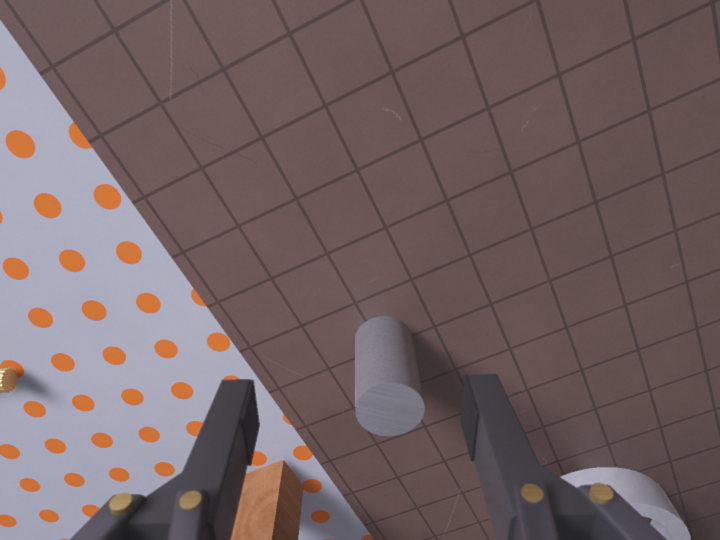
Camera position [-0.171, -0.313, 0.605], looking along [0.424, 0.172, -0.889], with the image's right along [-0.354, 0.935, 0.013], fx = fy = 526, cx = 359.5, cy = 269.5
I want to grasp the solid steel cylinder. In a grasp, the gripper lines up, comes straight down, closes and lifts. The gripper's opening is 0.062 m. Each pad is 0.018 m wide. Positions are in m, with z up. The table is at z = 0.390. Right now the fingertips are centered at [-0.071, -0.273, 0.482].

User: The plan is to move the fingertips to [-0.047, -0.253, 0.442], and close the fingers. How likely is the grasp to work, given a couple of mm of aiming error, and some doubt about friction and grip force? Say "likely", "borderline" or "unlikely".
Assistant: unlikely

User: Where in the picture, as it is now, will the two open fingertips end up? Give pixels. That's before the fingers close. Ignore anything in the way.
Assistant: [307, 391] and [463, 388]

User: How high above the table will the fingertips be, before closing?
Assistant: 0.052 m

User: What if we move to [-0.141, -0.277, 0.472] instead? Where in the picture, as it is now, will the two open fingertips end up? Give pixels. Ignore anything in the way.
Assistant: [321, 177] and [558, 173]
